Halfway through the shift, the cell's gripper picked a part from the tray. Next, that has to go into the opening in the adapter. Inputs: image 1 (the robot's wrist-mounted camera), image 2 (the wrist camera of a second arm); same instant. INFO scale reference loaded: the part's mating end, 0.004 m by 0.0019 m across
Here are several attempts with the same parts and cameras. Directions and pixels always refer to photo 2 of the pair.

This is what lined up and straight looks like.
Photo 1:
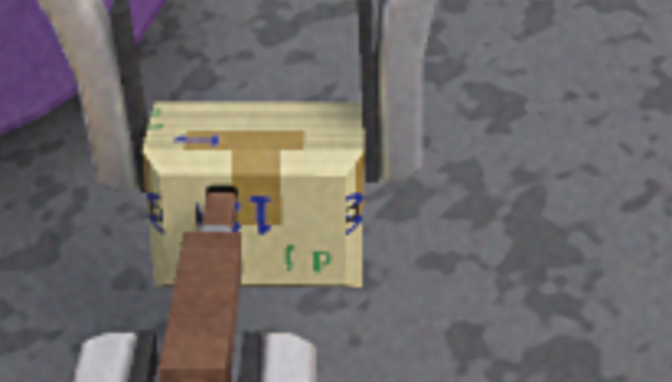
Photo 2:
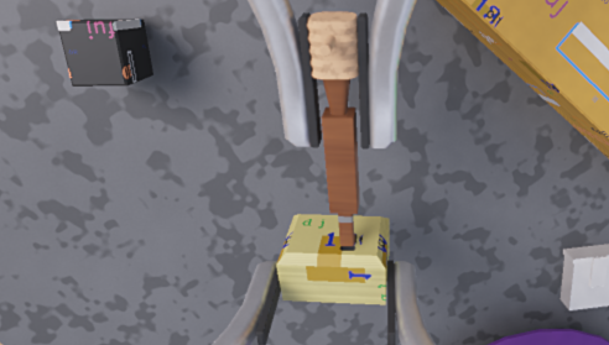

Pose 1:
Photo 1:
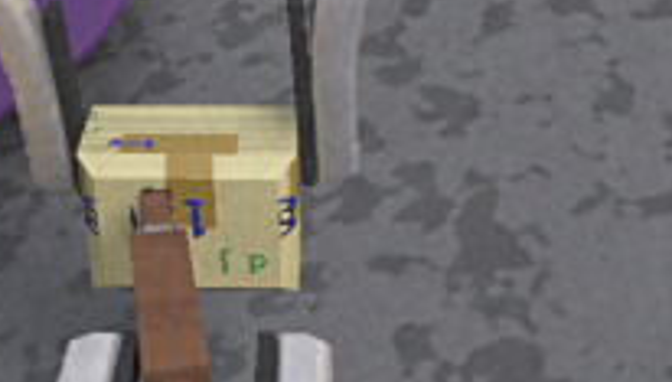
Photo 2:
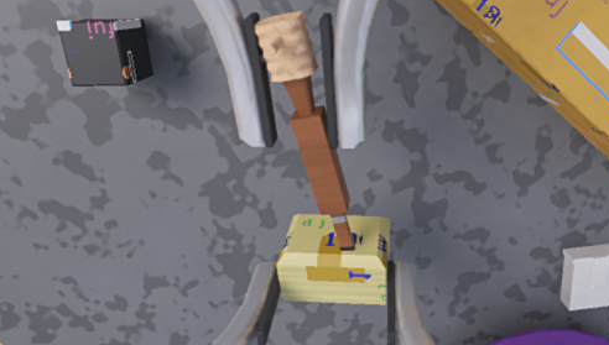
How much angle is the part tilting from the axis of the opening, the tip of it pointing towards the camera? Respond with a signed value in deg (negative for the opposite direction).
2.7
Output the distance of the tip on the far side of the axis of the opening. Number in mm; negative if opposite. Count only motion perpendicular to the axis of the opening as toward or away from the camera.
-1.1
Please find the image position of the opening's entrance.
[347, 248]
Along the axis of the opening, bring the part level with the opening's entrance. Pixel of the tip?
[347, 251]

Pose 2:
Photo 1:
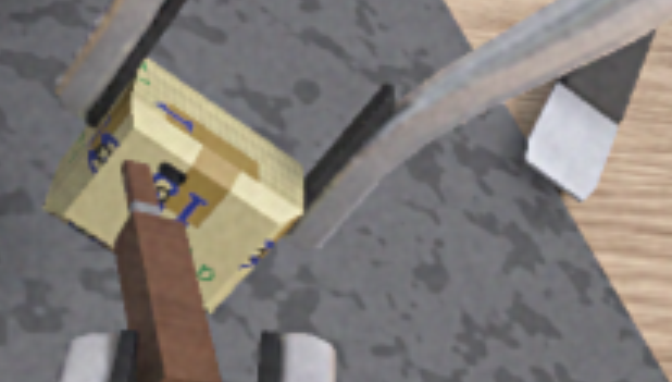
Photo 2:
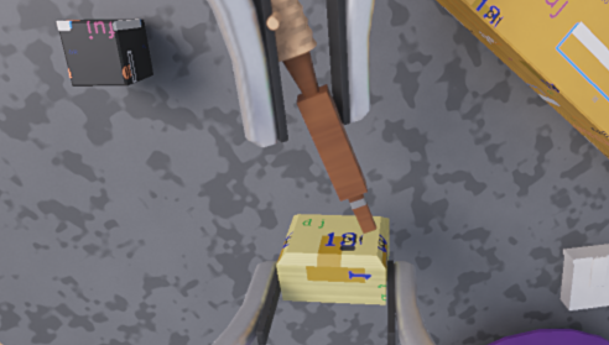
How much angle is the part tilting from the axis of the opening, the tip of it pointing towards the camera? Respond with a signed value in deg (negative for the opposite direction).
4.0
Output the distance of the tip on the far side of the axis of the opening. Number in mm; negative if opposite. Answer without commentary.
-3.0
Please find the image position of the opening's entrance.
[347, 248]
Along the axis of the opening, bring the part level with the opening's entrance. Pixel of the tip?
[370, 254]

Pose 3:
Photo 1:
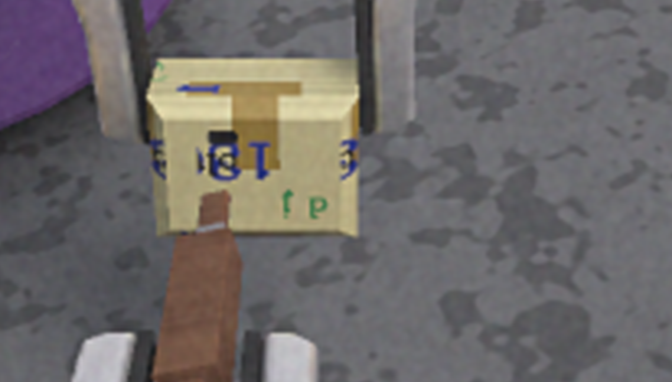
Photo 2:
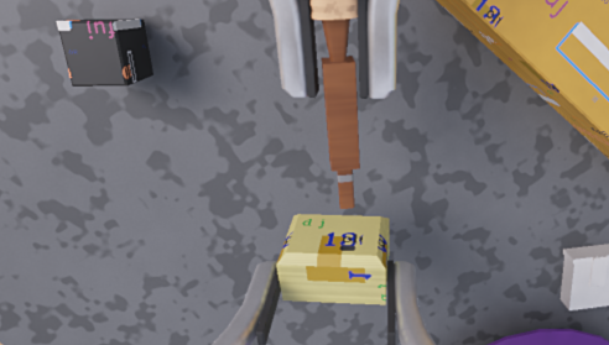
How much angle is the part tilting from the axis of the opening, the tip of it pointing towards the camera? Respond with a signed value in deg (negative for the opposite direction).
3.7
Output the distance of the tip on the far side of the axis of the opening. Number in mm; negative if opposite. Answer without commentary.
3.2
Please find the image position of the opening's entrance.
[347, 248]
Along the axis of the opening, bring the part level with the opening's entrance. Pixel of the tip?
[349, 240]
